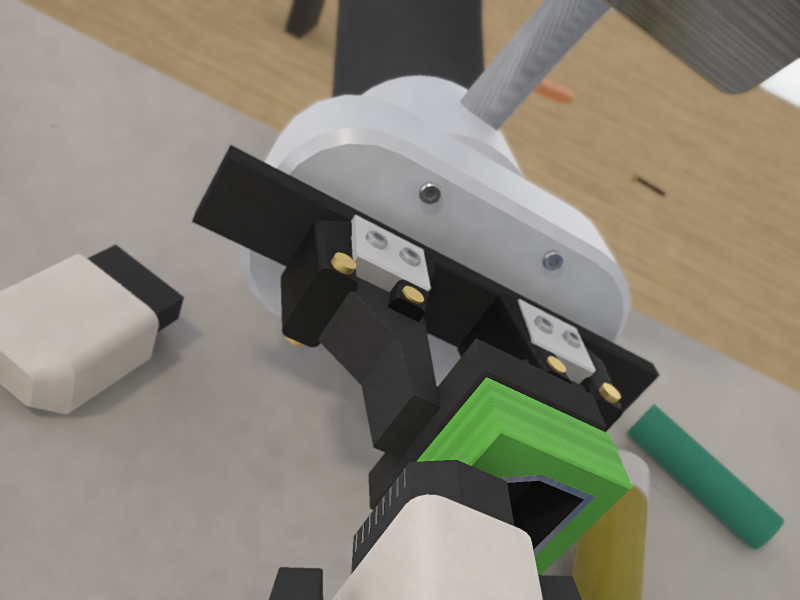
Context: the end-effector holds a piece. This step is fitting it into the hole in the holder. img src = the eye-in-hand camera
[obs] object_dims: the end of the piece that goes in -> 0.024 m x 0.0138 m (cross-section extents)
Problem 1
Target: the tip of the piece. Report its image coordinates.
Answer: (421, 515)

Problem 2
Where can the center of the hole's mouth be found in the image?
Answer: (499, 533)

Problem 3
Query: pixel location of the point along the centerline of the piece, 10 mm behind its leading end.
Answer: (423, 571)

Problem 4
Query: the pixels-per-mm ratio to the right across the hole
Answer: 6.4

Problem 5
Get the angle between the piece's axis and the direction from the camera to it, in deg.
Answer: 46.5°

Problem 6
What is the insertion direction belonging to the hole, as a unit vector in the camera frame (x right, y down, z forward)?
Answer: [-0.07, -0.53, 0.84]

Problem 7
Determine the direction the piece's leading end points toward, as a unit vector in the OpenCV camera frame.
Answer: [0.00, -0.50, 0.87]

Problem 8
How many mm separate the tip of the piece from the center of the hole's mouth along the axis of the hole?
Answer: 2.9 mm

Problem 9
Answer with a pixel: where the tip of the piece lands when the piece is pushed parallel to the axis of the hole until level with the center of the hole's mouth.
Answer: (420, 500)

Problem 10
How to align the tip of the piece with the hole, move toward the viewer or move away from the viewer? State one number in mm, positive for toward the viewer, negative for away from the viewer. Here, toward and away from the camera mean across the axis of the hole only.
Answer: -10.1

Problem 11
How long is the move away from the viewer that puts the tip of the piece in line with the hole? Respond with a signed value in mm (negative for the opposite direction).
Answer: 10.1

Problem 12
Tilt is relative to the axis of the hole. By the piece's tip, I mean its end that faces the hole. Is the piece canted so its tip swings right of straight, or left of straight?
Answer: Right

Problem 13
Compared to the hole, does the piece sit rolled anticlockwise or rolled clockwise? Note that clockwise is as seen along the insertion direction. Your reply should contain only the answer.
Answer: Anticlockwise

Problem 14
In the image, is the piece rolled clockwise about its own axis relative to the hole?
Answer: No

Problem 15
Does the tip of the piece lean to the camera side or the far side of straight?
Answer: It leans to the far side, by 2.9°.

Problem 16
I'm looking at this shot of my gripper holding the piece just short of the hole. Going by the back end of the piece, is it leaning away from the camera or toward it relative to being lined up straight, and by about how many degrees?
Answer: Toward the camera, 2.9°
